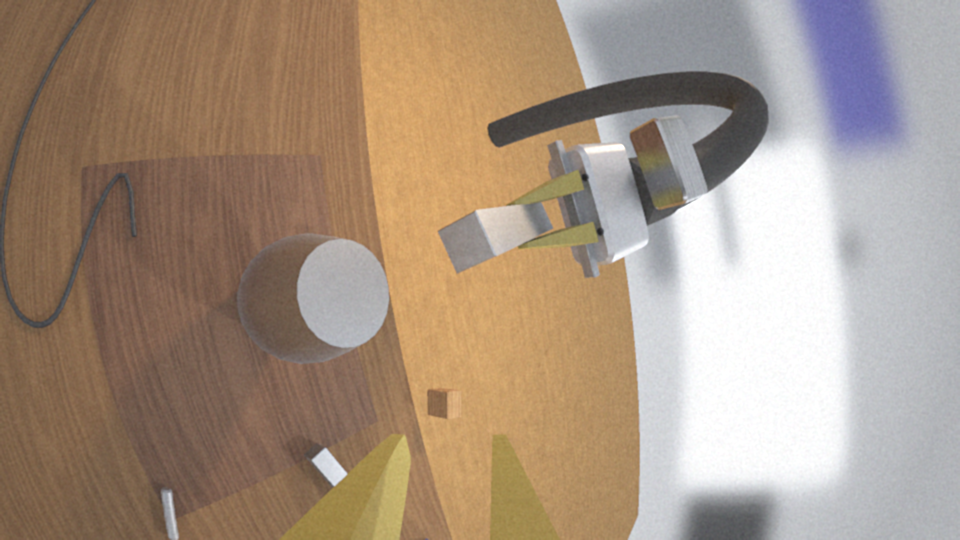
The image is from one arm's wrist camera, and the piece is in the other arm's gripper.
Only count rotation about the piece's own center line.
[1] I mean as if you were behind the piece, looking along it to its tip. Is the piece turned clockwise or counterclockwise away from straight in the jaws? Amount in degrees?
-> clockwise, 9.2°
